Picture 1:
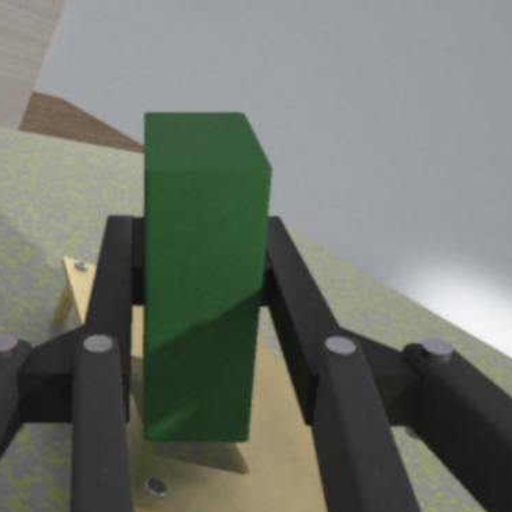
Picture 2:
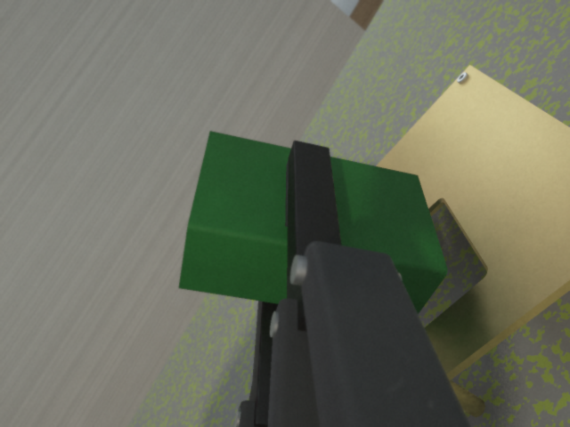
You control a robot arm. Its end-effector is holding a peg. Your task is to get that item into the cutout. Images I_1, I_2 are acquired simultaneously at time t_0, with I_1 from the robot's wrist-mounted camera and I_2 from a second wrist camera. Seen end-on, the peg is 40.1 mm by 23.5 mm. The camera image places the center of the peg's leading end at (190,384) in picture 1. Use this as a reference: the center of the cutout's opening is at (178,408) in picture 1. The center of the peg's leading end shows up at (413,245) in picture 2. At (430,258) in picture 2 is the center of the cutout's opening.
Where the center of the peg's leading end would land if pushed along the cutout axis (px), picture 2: (430,258)
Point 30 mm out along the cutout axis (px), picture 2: (354,203)
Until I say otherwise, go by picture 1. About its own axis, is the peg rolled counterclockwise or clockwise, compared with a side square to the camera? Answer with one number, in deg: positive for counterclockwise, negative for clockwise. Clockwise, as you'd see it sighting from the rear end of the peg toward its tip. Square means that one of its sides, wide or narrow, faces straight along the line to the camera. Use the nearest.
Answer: +5.0
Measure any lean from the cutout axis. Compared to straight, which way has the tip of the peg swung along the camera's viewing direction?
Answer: Away from the camera
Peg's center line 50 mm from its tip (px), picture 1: (198,197)
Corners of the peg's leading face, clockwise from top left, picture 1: (142,338), (228,339), (249,442), (142,441)
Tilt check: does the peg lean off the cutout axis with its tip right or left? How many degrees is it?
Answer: Right, 19.1 degrees
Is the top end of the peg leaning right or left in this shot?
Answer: Left.
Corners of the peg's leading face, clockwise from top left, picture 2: (417,173), (448,272), (409,326), (388,227)
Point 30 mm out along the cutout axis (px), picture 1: (229,306)
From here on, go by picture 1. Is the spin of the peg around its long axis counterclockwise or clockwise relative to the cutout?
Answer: Clockwise
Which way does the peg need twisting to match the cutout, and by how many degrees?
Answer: Counterclockwise, 12.3°
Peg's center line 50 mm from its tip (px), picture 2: (244,214)
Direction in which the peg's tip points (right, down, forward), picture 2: [0.97, 0.18, 0.17]
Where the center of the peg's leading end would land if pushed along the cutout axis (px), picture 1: (178,408)
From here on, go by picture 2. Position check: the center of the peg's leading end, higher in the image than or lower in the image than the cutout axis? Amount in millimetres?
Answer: 0.0 mm
